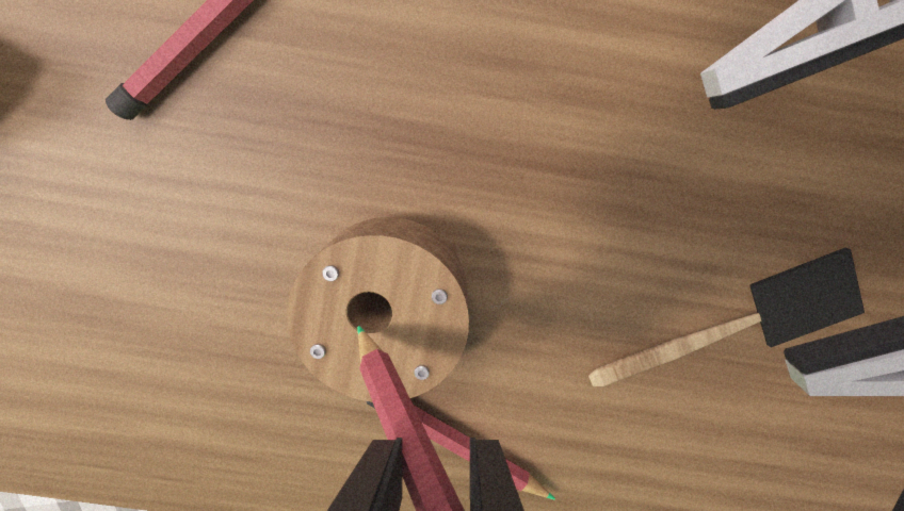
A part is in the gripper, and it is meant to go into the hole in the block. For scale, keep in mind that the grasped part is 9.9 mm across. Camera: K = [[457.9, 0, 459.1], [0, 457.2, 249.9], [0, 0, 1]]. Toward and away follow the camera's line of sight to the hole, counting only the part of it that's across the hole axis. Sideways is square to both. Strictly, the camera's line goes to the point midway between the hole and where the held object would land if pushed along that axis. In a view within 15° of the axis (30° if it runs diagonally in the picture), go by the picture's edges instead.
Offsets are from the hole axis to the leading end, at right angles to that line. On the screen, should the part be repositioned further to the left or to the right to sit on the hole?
It should be repositioned further to the right.
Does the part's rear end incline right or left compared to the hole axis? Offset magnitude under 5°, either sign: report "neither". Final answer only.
right
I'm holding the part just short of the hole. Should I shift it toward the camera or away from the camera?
I should shift it toward the camera.
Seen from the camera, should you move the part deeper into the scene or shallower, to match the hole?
Shallower
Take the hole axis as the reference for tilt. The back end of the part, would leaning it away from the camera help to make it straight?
No
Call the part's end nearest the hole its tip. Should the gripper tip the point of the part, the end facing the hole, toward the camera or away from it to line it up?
Away from it
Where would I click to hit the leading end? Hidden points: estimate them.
(358, 327)
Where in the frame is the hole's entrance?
(369, 313)
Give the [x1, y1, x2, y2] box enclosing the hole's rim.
[347, 292, 392, 333]
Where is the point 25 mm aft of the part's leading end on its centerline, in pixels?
(380, 376)
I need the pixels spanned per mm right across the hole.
2.9
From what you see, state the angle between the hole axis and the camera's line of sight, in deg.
26
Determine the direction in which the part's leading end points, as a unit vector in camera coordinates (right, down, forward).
[-0.43, -0.47, 0.77]
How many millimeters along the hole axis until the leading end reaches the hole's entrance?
1.3 mm
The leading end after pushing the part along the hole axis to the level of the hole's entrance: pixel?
(359, 325)
